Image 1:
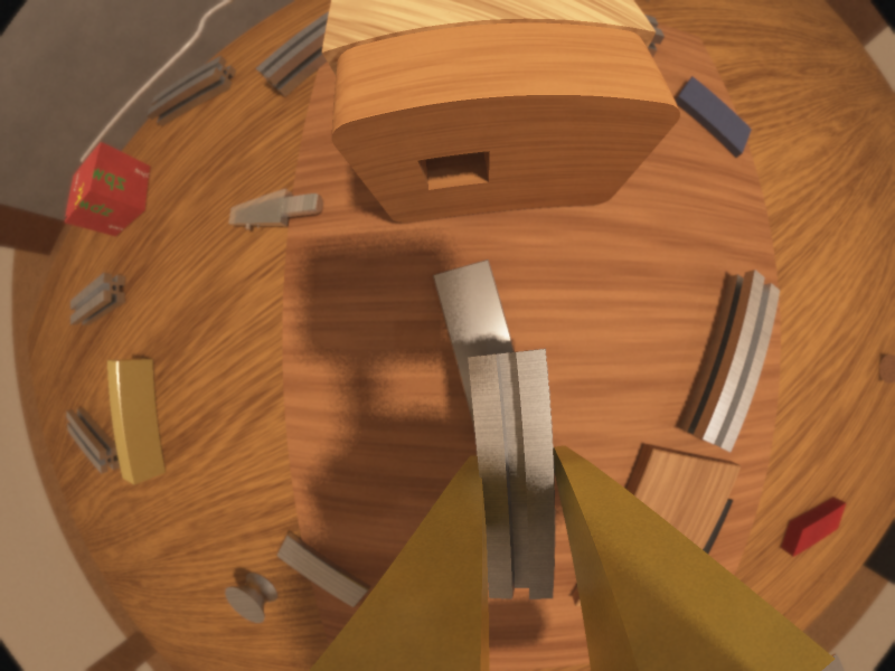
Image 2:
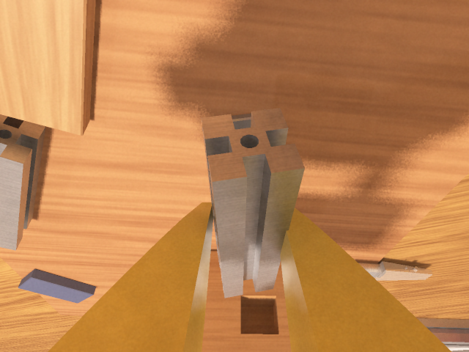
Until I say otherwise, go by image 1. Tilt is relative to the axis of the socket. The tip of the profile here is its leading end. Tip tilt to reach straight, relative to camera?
2° toward the camera.
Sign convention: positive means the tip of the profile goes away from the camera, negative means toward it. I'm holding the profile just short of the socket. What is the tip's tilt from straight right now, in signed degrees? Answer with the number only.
2
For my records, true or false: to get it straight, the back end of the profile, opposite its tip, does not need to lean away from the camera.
False
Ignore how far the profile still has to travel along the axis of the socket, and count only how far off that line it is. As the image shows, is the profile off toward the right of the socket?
Yes
